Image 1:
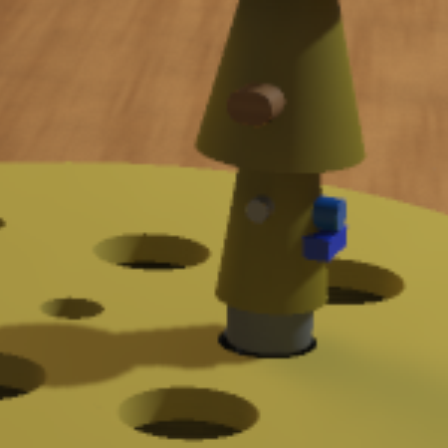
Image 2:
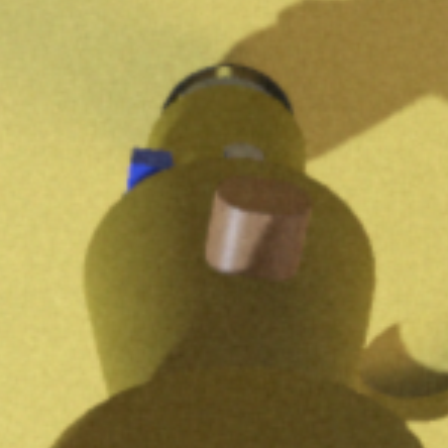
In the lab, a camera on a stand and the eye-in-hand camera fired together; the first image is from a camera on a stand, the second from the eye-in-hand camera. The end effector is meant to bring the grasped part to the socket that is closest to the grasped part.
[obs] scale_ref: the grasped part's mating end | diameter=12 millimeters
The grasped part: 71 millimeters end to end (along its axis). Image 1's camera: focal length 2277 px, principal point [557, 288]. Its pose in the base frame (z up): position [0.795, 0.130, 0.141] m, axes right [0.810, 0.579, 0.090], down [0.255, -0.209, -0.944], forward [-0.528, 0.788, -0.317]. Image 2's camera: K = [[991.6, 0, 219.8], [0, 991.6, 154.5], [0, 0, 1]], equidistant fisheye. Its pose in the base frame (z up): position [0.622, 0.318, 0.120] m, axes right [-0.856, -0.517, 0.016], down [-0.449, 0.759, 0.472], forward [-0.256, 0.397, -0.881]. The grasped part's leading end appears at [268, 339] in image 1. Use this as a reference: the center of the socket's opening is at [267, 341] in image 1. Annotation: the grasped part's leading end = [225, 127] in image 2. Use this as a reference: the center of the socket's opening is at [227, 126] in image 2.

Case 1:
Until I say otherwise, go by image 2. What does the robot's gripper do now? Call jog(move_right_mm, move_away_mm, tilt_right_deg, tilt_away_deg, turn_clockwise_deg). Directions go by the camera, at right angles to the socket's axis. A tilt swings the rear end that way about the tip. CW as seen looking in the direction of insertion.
jog(0.2, 0.0, 0, 0, 0)
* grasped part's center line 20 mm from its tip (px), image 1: [277, 202]
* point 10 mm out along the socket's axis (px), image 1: [271, 273]
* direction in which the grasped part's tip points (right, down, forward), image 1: [-0.10, 0.94, 0.31]
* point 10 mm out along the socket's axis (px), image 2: [229, 174]
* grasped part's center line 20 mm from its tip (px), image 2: [228, 234]
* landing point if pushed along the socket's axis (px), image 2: [225, 126]
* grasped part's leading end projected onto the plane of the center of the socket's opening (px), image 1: [268, 341]

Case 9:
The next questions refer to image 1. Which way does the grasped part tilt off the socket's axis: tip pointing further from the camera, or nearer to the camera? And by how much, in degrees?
0°
